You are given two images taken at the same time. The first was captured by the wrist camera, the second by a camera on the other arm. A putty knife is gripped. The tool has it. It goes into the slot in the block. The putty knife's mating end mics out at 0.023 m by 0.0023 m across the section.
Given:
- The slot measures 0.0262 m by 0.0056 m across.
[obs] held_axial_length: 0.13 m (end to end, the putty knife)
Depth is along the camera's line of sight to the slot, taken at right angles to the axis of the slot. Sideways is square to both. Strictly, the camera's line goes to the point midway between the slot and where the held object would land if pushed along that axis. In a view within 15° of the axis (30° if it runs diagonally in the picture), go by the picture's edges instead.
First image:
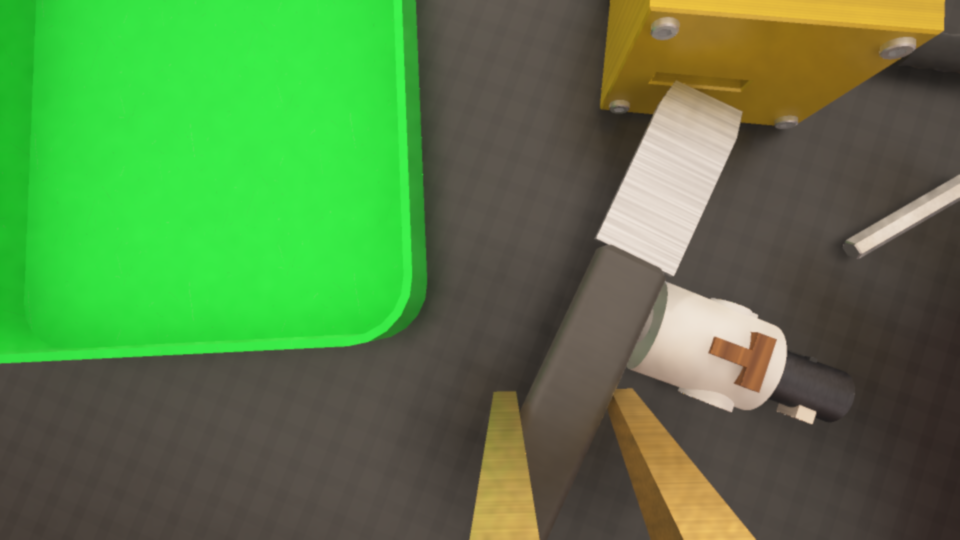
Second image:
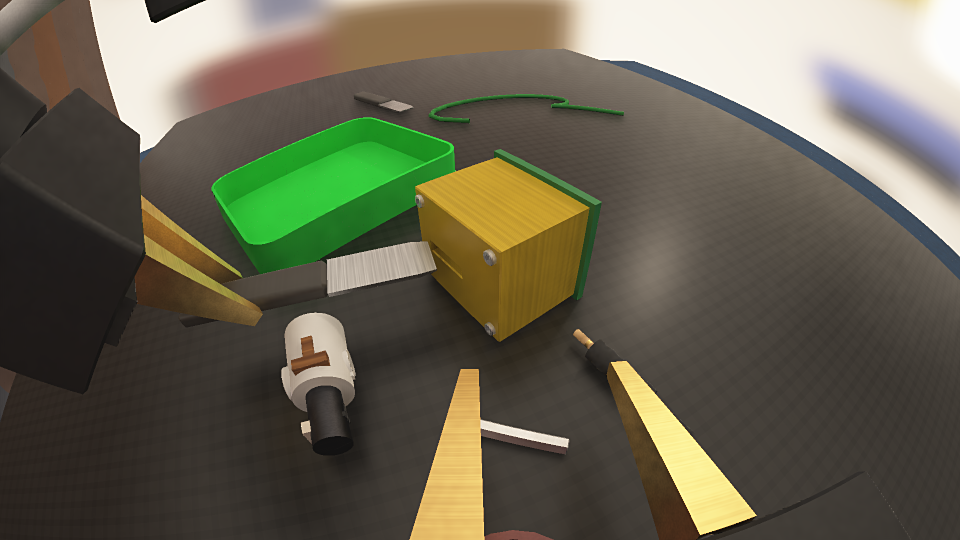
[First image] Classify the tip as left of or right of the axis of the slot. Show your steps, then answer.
Tip at (708, 96), slot at (699, 82)
Gap along the axis ≈ 7.5 mm
Pushed straight in, it lands at (710, 71)
Its miss has a component of 10.0 px right
Scale that way ≈ 3.87 px/mm
Offset = 10.0 / 3.87 = 2.6 mm
Answer: right
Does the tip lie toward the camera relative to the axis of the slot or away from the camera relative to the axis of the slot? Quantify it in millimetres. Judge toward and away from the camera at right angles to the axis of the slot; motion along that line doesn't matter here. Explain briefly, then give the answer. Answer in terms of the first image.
The first image: tip at (708, 96), slot at (699, 82)
The second image: tip at (432, 255), slot at (445, 258)
Let g be the gap along the axis, d the offset away from the first image's camera, and s the offset to the right in the first image
s ≈ 2.6 mm
In the first image it looks 4.0 mm out along the axis: 0.89 g + 0.46 d = 4.0
In the second image it looks -4.2 mm across the axis (down is positive): 0.93 d + 0.38 s = -4.2
Solving: g = 7.4 mm, d = -5.6 mm
Answer: toward, 5.6 mm
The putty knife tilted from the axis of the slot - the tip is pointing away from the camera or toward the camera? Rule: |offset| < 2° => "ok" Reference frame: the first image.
away
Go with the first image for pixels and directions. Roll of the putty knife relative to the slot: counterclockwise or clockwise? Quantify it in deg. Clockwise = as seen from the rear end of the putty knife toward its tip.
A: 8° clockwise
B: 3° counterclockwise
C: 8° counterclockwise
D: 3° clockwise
D
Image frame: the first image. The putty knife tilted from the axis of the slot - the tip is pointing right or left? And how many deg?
right, 18°
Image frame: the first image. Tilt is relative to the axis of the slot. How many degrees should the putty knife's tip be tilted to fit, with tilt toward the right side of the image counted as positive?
-18°
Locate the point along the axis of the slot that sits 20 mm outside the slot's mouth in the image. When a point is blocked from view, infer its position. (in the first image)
(694, 148)
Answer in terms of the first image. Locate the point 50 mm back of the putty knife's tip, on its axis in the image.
(633, 256)
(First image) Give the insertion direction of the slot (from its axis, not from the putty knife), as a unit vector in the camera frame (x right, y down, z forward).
[0.12, -0.99, 0.09]
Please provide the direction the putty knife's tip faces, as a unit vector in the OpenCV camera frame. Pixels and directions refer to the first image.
[0.44, -0.89, 0.08]
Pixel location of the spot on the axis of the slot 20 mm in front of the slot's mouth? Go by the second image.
(410, 276)
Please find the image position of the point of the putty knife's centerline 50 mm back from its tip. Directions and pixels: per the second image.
(328, 277)
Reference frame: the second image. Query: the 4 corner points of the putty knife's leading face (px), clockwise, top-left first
(427, 241), (436, 269), (436, 270), (427, 243)
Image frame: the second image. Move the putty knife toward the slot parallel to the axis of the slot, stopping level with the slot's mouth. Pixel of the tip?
(445, 249)
